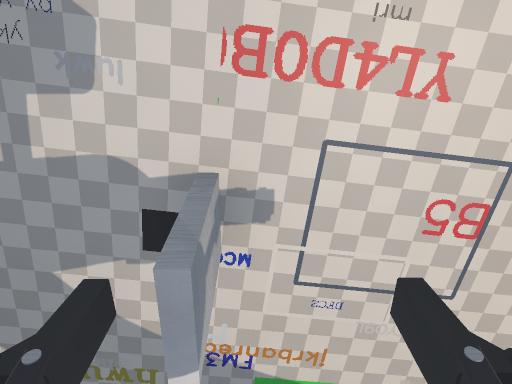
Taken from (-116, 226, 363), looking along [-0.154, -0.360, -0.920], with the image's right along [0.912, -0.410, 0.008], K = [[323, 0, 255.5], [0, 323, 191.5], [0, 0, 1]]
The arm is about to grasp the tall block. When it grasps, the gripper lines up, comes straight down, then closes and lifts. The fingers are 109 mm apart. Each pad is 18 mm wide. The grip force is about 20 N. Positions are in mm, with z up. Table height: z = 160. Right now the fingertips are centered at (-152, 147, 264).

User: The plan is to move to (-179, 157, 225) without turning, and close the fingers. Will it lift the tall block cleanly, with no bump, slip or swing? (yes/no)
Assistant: yes
